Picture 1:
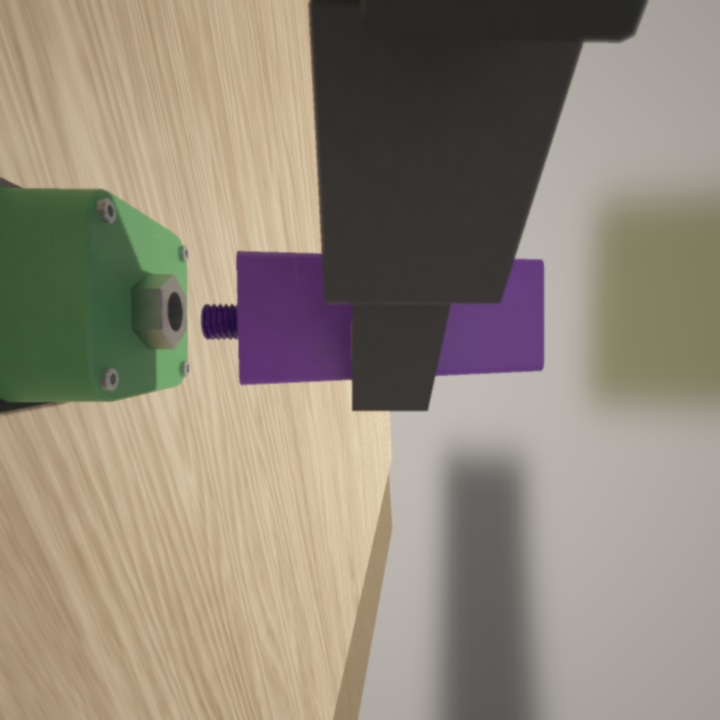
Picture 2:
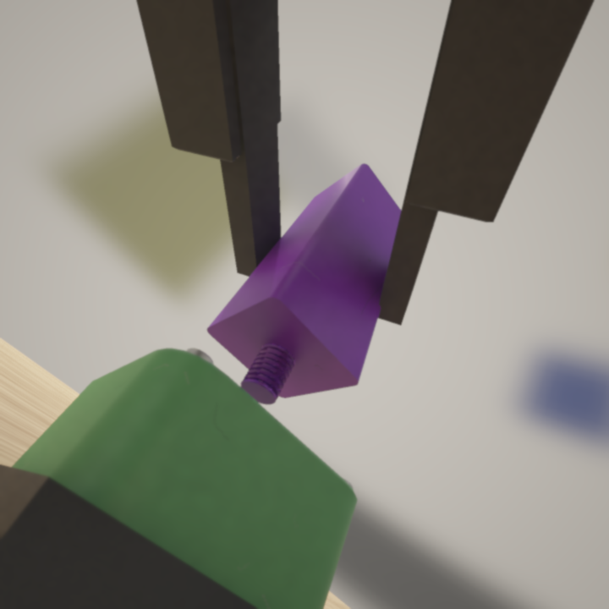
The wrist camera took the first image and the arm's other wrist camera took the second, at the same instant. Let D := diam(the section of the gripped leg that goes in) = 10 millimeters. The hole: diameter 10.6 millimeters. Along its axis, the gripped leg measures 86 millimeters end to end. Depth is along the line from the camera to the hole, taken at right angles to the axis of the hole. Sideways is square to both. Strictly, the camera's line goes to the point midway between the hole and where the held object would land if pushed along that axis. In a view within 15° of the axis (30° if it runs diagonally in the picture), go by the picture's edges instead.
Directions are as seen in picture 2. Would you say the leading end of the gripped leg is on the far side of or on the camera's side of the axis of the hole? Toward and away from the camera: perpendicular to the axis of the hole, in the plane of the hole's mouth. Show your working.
Picture 2: tip at x=257, y=393, hole at x=238, y=412
Picture 1: tip at x=205, y=322, hole at x=175, y=311
Let g be the gap along the axis, d the offset away from picture 2's camera, and s the offset to the right in picture 2
s ≈ 1.6 mm
In picture 2 it looks 5.9 mm out along the axis: 0.94 g - 0.35 d = 5.9
In picture 1 it looks 7.4 mm out along the axis: 0.93 g + 0.31 d - 0.18 s = 7.4
Solving: g = 7.3 mm, d = 2.8 mm
Answer: Far side
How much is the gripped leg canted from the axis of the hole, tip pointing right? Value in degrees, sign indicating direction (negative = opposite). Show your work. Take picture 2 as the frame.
Tip at x=257, y=393
50 mm back along its center line: x=327, y=267
If it were straight, that would be at x=330, y=268
The difference has a component of 3.4 px left
At about 3.07 px/mm, that's 3.4 / 3.07 = 1.1 mm
Its tail end leans asin(1.1 / 50) = 1° that way, so its tip points right
Answer: 1
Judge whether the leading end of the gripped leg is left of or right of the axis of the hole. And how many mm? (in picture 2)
Right, 1.6 mm
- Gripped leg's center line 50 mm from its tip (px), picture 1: x=391, y=319
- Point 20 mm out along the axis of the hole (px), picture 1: x=251, y=312
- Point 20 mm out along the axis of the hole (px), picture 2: x=278, y=346
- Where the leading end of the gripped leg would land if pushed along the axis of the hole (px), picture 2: x=242, y=419
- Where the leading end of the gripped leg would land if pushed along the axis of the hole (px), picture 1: x=178, y=321
